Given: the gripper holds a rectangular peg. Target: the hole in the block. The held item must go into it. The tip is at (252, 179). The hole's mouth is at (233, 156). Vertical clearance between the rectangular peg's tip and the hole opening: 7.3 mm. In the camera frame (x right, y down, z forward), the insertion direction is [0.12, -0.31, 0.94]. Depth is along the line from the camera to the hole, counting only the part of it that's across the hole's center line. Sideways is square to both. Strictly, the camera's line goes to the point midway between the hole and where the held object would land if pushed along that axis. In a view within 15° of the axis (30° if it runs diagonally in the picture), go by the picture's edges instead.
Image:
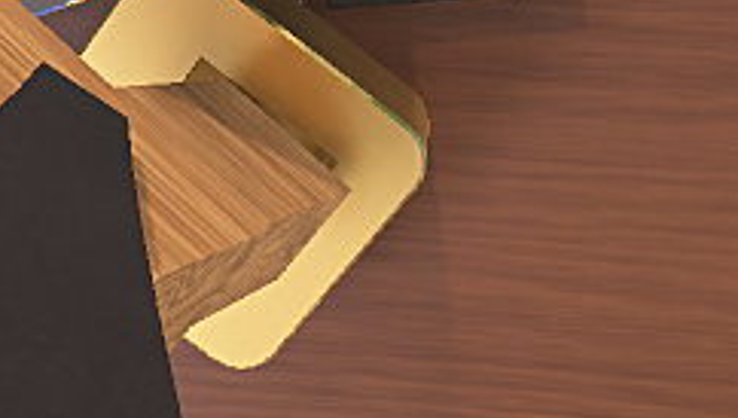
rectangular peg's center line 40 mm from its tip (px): (169, 203)
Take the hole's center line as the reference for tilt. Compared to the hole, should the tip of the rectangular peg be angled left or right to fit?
Left.
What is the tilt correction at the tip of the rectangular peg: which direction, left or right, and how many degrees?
Left, 15°
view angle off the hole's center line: 18°
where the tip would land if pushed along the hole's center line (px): (257, 168)
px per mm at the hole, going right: 5.2
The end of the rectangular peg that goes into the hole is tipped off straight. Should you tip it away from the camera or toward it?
toward
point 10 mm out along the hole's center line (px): (225, 171)
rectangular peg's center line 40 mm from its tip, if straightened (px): (218, 251)
